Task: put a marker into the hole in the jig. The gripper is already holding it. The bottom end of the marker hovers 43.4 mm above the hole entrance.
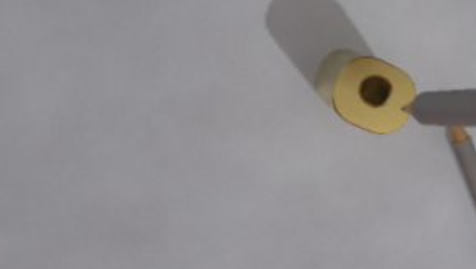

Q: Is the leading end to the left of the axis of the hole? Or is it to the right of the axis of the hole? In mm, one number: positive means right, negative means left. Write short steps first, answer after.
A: Leading end at [402, 108], hole at [375, 91]
Gap along the axis ≈ 43.4 mm
Pushed straight in, it lands at [374, 92]
Its miss has a component of 1.4 px left
Scale that way ≈ 2.45 px/mm
Offset = 1.4 / 2.45 = 0.6 mm
Answer: -0.6
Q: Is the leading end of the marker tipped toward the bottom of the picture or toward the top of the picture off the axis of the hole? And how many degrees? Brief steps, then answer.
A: Leading end at [402, 108]
30 mm back along its center line: [443, 108]
If it were straight, that would be at [429, 123]
The difference has a component of 13.4 px toward the top of the picture
At about 3.18 px/mm, that's 13.4 / 3.18 = 4.2 mm
Its tail end leans asin(4.2 / 30) = 8° that way, so its leading end points toward the bottom of the picture
Answer: 8° down
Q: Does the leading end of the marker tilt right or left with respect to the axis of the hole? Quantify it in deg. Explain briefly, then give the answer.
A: Leading end at [402, 108]
30 mm back along its center line: [443, 108]
If it were straight, that would be at [429, 123]
The difference has a component of 16.0 px right
At about 3.15 px/mm, that's 16.0 / 3.15 = 5.1 mm
Its tail end leans asin(5.1 / 30) = 10° that way, so its leading end points left
Answer: 10° left
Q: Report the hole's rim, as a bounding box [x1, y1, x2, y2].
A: [360, 76, 390, 105]
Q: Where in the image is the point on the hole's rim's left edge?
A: [361, 92]
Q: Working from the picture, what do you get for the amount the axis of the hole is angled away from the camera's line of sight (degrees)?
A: 14
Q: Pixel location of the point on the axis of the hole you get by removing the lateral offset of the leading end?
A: [404, 106]
